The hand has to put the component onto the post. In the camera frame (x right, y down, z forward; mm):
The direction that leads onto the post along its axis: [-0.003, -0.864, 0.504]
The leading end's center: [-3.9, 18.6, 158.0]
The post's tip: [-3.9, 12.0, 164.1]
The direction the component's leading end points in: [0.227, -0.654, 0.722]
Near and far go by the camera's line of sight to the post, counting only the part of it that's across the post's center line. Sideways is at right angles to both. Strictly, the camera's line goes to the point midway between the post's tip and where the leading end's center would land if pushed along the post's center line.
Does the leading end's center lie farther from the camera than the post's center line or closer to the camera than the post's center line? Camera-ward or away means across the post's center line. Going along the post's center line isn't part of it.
Closer
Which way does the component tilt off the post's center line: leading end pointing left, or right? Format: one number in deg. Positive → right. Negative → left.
14
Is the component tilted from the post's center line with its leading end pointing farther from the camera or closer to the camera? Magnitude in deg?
Farther, 17°
